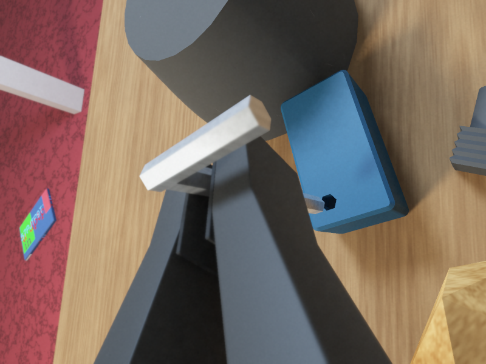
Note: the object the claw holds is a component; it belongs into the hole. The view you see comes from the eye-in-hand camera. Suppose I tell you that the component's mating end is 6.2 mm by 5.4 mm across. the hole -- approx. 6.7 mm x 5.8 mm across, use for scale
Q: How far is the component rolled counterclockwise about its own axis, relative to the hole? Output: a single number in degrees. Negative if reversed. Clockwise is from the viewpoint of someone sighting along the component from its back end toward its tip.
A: 1
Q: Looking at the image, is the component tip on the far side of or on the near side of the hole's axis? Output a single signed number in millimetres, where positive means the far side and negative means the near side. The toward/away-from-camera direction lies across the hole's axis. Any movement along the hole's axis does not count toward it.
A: -1.5
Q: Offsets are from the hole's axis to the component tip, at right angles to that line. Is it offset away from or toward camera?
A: Toward
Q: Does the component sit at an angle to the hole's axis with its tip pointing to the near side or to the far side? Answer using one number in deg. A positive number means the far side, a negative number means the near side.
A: -1
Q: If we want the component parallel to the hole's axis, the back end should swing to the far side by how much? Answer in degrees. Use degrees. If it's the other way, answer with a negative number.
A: -1
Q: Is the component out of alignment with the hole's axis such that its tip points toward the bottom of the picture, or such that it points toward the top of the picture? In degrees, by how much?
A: up, 1 degree
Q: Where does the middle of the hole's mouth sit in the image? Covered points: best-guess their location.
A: (328, 202)
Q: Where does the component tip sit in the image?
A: (317, 205)
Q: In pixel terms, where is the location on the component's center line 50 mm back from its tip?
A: (224, 185)
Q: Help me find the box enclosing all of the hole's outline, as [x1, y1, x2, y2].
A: [320, 194, 336, 210]
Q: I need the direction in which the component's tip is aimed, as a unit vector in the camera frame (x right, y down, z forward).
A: [0.61, 0.15, 0.77]
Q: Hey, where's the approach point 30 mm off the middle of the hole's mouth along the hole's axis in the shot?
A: (291, 190)
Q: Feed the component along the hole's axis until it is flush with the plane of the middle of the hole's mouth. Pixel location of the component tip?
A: (330, 209)
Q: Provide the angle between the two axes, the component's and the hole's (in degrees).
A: 2 degrees
